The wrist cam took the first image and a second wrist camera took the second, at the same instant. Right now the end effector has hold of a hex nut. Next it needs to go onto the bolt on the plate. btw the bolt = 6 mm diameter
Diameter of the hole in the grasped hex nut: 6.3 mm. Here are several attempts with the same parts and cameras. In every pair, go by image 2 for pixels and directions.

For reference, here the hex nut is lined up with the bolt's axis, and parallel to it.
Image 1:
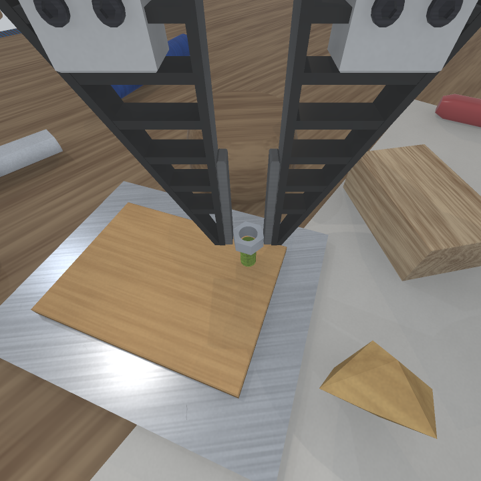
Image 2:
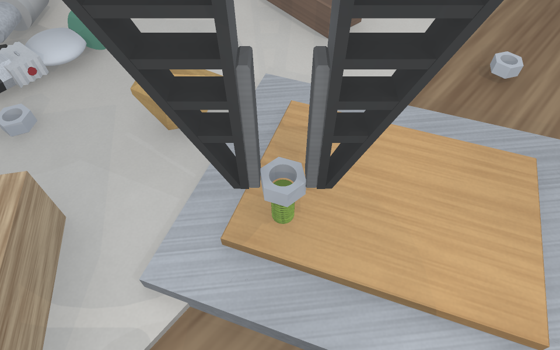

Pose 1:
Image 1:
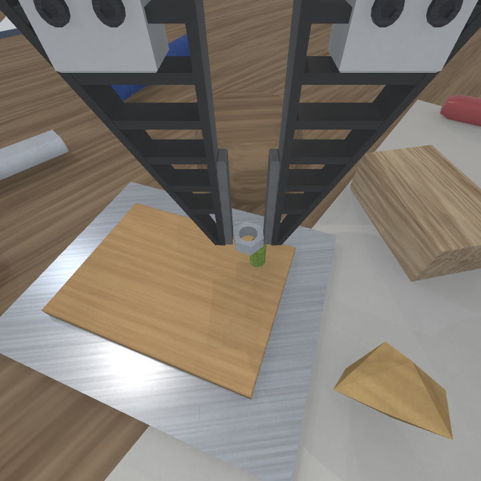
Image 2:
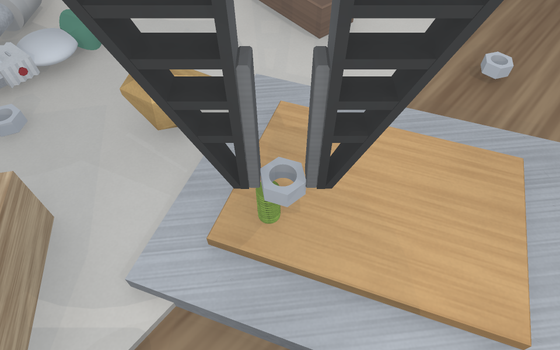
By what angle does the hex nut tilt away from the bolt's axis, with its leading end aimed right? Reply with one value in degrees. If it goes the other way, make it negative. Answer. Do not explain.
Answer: 0
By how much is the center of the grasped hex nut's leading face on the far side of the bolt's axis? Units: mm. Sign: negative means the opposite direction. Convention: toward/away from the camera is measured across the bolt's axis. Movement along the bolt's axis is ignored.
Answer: 0
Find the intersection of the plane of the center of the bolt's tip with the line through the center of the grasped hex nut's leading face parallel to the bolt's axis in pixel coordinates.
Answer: [282, 189]
